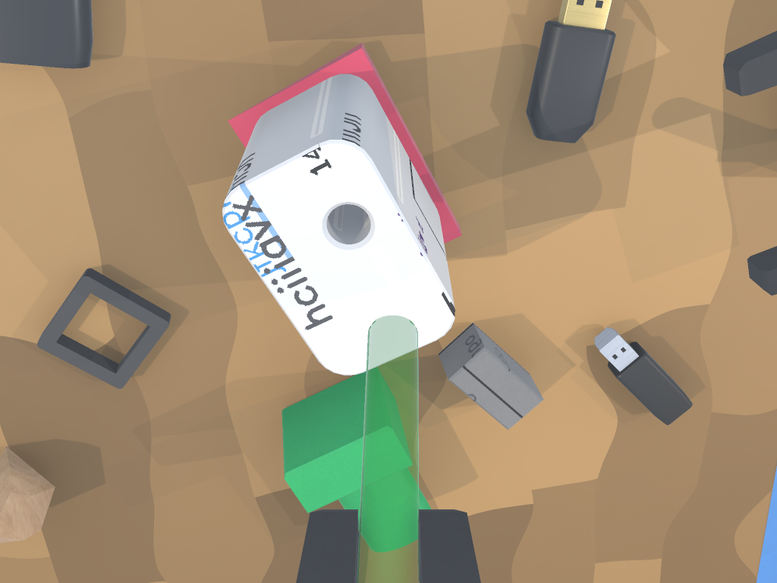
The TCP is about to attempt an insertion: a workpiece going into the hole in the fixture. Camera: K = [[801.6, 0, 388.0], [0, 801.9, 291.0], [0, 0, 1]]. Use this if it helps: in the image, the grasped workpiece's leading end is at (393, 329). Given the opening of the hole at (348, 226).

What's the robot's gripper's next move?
Tilt the workpiece's rear end 20.7 degrees toward the camera, pivoting on its leading end. Move the workpiece 9 mm left and 3 mm toward the camera. Then guide it straight in.
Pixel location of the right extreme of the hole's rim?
(370, 226)
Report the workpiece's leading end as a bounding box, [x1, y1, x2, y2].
[370, 315, 415, 342]
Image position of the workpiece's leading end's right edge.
(415, 329)
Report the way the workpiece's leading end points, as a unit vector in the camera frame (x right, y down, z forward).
[0.02, -0.77, 0.64]
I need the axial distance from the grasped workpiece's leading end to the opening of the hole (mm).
37
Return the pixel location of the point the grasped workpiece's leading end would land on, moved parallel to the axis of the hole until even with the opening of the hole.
(389, 239)
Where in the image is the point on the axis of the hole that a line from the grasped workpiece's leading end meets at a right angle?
(342, 314)
